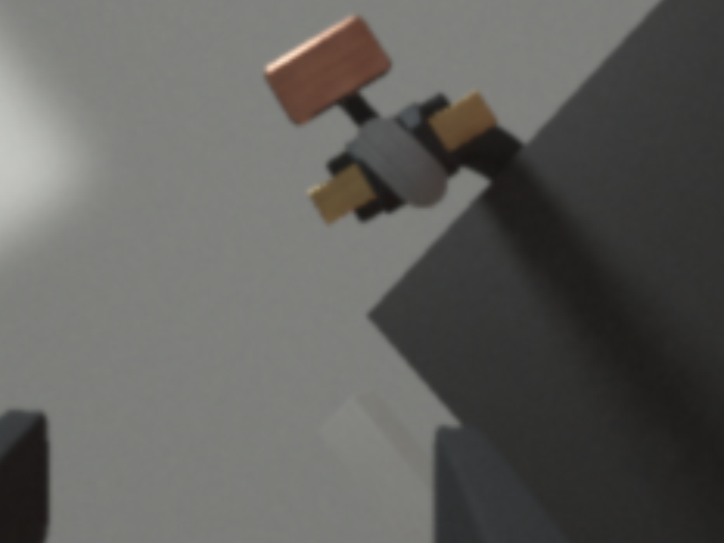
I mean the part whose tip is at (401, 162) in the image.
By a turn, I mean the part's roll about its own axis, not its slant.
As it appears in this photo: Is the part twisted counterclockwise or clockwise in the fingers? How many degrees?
14 degrees counterclockwise
